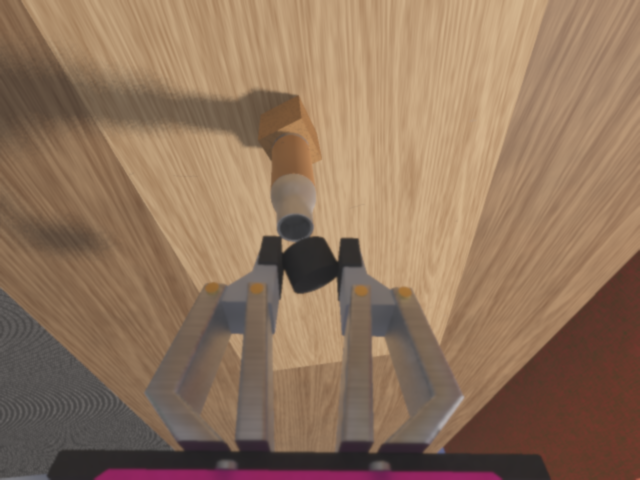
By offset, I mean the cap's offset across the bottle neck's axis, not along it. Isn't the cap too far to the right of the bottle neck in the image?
Yes
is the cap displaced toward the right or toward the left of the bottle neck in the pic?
toward the right
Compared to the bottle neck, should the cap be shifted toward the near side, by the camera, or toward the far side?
Toward the near side, 2.2 mm.
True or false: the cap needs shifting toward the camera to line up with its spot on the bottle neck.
True
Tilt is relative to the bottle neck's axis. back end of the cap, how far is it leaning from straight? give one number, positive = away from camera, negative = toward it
+17°
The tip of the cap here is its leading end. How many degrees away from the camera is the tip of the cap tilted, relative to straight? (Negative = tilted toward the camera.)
-17°
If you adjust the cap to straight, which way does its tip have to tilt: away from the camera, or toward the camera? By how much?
Away from the camera, 17 degrees
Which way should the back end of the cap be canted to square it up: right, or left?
It should be canted left.
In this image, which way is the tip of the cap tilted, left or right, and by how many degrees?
Left, 20 degrees
